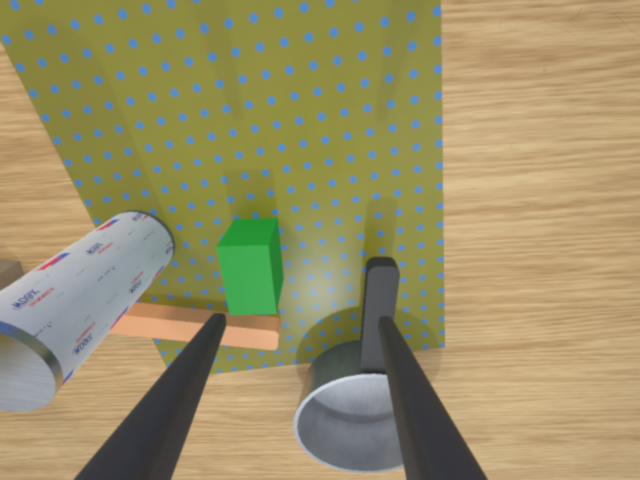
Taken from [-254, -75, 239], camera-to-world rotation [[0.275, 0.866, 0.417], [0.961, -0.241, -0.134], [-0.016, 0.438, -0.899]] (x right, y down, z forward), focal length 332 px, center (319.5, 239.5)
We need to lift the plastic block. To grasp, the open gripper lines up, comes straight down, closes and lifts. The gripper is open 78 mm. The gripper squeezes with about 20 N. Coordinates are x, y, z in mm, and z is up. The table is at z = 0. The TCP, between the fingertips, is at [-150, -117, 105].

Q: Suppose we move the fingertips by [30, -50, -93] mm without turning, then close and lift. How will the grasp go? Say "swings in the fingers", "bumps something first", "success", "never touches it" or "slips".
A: success

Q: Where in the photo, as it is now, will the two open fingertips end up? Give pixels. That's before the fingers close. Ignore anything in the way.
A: [215, 286] and [309, 288]

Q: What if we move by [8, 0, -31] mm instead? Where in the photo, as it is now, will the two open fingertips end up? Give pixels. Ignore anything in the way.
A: [245, 296] and [373, 299]

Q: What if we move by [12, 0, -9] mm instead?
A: [238, 325] and [380, 328]
